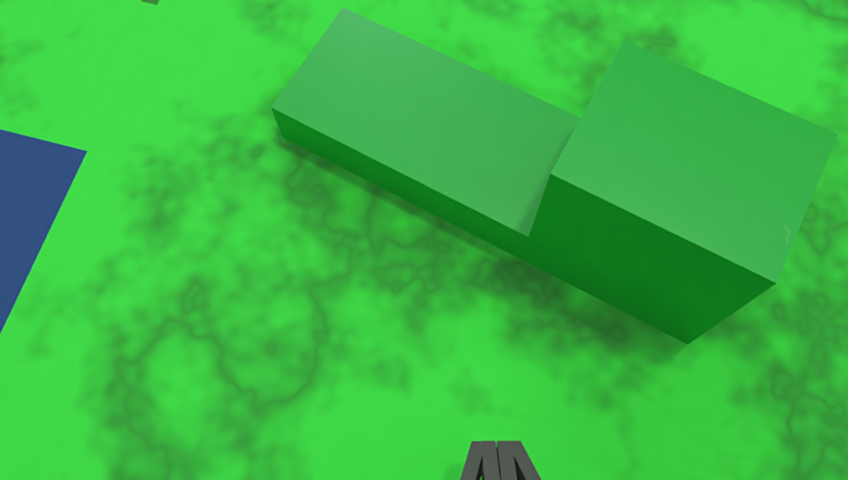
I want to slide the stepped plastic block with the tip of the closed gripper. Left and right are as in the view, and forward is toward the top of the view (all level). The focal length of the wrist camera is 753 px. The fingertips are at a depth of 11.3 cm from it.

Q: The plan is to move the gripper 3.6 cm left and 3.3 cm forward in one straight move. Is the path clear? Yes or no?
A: Yes

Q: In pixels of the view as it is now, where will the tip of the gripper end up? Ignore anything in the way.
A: (272, 247)
